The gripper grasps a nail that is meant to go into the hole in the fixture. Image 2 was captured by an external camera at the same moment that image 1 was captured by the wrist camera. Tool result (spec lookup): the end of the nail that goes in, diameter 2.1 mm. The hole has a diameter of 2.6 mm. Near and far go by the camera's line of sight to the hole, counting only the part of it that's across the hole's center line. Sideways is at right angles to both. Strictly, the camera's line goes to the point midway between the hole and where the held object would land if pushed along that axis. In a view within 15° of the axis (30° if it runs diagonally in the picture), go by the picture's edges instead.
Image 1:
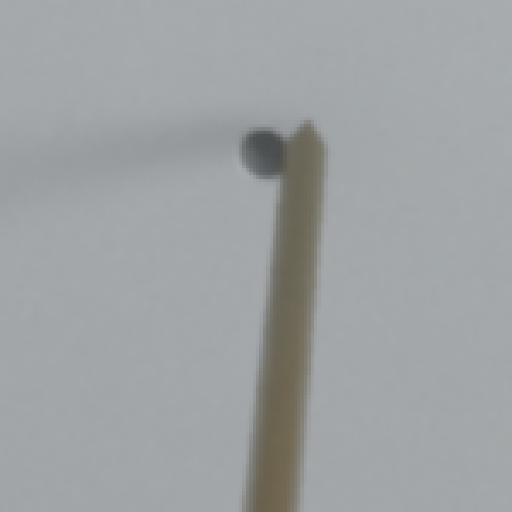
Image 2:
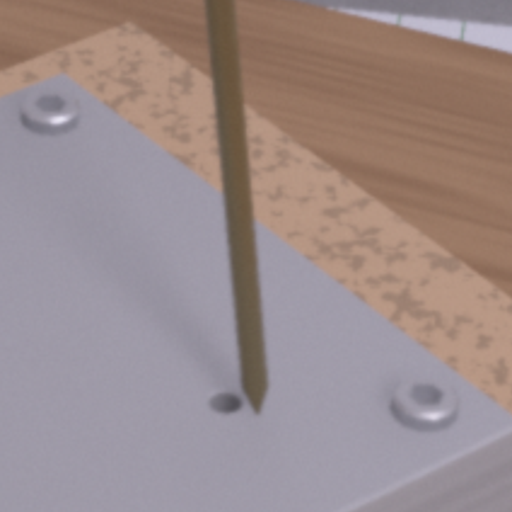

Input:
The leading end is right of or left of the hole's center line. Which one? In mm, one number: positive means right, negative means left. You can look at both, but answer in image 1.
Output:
1
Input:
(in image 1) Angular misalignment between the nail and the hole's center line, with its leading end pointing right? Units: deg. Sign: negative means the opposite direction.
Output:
-9
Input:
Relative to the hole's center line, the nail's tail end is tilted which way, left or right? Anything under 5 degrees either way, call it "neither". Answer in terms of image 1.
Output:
Right
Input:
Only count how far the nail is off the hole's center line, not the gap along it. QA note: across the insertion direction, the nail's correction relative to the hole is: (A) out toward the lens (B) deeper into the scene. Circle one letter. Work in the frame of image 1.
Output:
B
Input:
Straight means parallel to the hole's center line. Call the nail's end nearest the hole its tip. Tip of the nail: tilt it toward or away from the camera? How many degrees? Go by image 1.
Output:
Away, 5°
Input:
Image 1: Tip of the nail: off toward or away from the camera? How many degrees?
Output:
Toward, 5°
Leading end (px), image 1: [308, 122]
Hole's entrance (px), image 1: [263, 156]
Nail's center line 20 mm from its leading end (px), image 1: [287, 334]
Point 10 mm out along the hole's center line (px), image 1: [228, 225]
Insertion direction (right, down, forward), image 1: [0.25, -0.14, 0.96]
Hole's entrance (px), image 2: [225, 400]
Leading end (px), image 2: [257, 413]
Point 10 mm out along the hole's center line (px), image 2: [230, 296]
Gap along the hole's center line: 0 mm
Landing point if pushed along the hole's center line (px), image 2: [257, 415]
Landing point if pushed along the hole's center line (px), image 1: [308, 121]
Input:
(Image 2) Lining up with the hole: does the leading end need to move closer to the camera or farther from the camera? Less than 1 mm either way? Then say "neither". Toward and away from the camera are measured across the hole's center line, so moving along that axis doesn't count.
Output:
Farther
